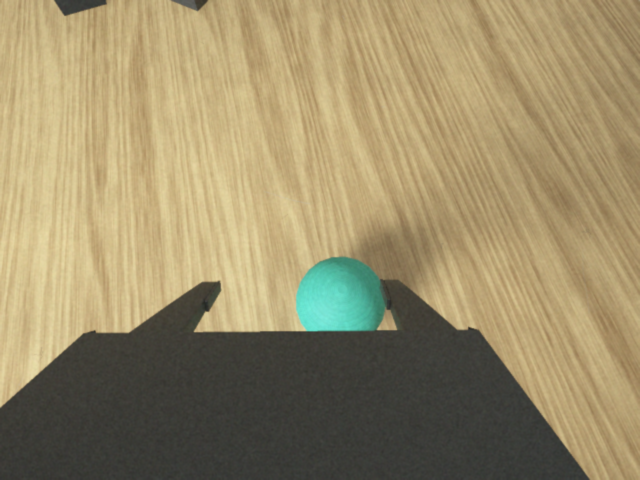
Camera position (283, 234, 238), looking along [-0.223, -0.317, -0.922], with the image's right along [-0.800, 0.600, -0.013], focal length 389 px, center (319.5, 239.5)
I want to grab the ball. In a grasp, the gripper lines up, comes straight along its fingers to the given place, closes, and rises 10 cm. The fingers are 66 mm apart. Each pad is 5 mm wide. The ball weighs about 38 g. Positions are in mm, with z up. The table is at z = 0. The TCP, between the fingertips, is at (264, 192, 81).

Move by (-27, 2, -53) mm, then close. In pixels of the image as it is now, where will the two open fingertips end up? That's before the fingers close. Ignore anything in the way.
(288, 287) and (407, 285)

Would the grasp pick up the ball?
Yes
